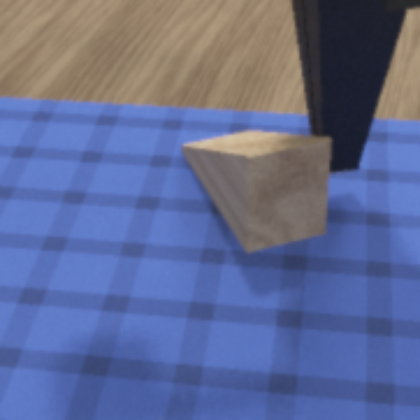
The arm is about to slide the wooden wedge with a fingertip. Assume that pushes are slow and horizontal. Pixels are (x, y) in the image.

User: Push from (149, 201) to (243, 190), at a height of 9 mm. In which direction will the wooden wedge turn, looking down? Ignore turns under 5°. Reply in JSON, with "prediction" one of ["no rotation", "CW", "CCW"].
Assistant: {"prediction": "no rotation"}
